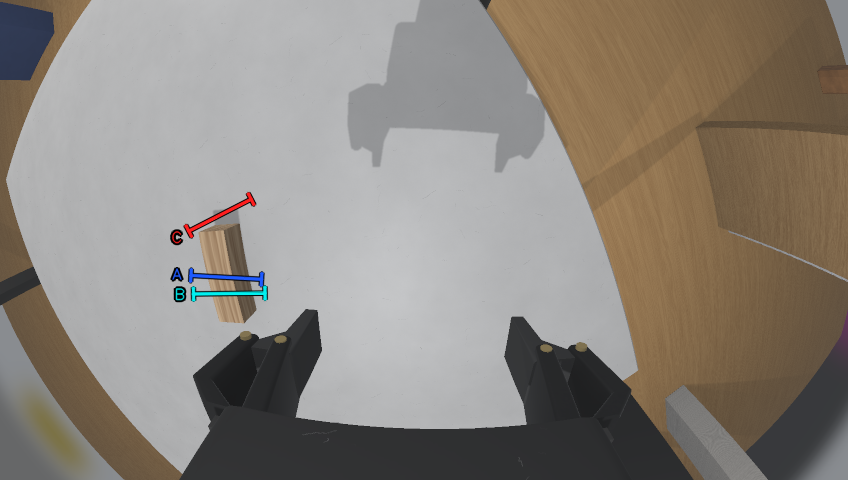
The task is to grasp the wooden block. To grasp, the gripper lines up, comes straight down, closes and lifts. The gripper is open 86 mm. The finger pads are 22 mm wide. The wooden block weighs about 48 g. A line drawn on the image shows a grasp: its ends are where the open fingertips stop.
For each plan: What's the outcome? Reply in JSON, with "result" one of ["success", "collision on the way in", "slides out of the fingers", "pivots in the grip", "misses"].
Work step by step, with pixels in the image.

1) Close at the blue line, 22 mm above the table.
Open fingertips: (190, 275) and (261, 279)
Way in: clear.
The fingers overlap it by 7 mm from their tips.
Width at the pads: 30 mm
Once gripped, the pads press on it head-on.
Weight: about 48 g
Center of mass: (227, 273), 1 mm horizontally from the middle of where it's gripped
The pads can hold that.
Answer: {"result": "success"}
